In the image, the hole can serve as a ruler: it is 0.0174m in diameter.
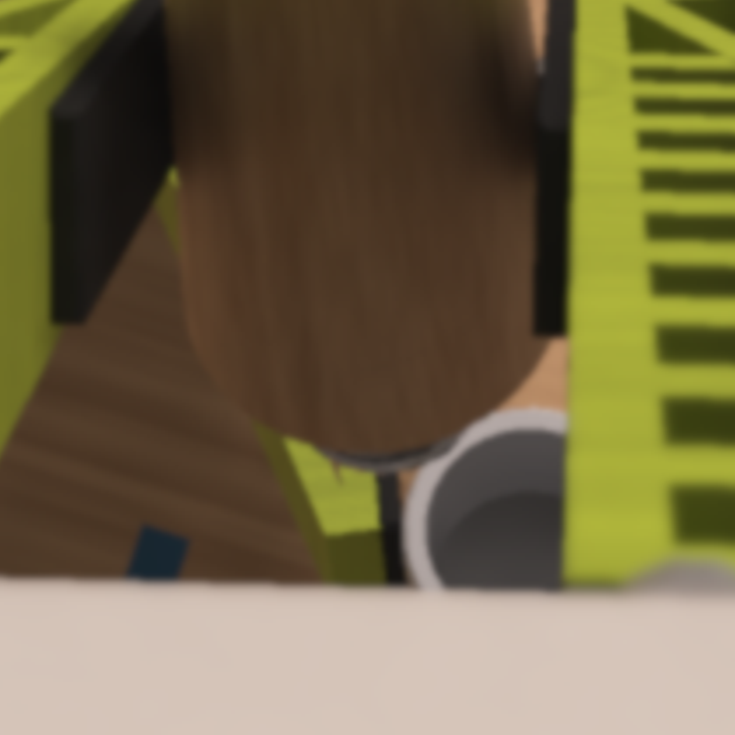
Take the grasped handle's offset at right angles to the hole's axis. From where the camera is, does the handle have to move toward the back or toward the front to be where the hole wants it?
front
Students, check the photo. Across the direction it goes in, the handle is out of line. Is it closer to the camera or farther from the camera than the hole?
Farther
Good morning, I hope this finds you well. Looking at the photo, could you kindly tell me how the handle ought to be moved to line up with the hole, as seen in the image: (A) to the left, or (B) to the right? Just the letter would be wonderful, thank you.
B
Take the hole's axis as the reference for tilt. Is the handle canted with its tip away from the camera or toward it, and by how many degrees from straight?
Tip toward the camera, 5°
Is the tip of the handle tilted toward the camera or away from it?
toward
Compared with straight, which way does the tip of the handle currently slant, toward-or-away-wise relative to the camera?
Toward the camera
